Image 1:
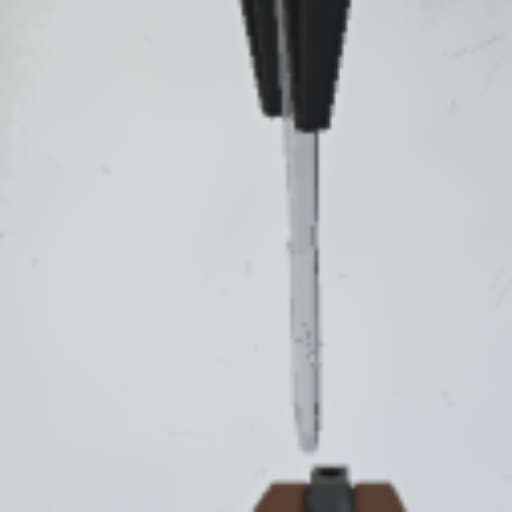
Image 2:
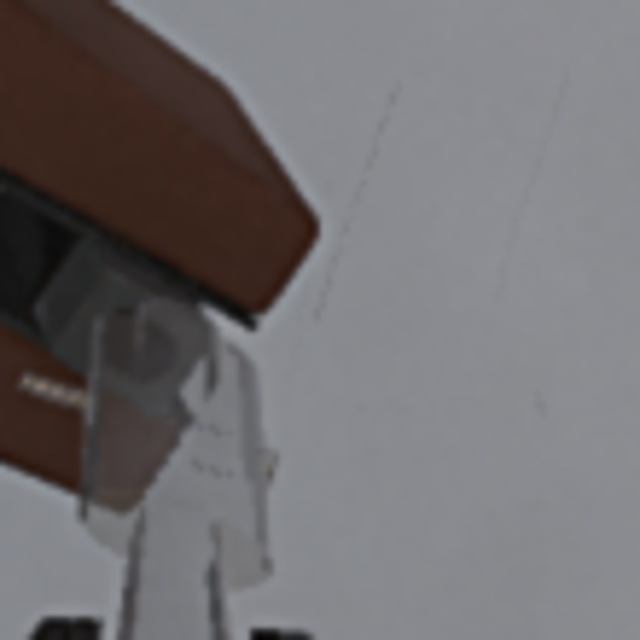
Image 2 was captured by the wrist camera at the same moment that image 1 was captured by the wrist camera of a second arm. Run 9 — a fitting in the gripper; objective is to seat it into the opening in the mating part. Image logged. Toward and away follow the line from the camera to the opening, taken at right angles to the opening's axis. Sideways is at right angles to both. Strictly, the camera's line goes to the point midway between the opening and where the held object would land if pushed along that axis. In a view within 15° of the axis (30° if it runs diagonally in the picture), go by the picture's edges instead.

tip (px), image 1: (307, 446)
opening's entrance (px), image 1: (330, 471)
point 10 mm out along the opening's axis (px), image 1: (329, 416)
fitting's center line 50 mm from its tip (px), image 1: (301, 146)
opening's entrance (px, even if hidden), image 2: (135, 346)
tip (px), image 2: (176, 325)
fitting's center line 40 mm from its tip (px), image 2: (174, 576)
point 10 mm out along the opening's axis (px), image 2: (170, 423)
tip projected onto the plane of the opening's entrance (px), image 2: (159, 289)
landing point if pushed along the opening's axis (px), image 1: (308, 473)
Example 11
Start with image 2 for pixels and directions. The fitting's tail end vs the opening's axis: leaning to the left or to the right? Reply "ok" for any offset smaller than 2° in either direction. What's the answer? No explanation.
left
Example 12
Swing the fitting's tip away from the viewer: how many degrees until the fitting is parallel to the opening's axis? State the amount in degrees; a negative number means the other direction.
-13
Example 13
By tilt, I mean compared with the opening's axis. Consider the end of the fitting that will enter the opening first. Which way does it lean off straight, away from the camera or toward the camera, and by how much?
Away from the camera, 13°
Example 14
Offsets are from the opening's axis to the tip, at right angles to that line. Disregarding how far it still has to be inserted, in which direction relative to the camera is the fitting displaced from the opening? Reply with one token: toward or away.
toward
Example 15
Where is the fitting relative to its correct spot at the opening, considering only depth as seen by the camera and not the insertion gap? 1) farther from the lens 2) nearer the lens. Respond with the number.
2
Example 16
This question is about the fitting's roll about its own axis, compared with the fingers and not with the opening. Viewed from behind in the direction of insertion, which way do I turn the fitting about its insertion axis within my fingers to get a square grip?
Anticlockwise
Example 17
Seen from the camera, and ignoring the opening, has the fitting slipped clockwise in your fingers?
Yes
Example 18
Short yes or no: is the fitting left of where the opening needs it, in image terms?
No
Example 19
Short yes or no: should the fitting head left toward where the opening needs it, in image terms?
Yes
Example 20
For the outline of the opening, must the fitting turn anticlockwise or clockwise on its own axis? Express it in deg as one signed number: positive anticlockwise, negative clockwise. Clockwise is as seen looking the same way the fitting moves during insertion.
-15
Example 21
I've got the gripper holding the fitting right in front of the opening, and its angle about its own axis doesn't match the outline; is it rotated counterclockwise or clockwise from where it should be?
It's rotated 15° counterclockwise from where it should be.
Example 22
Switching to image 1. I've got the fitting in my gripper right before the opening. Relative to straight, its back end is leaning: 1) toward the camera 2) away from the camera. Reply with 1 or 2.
1
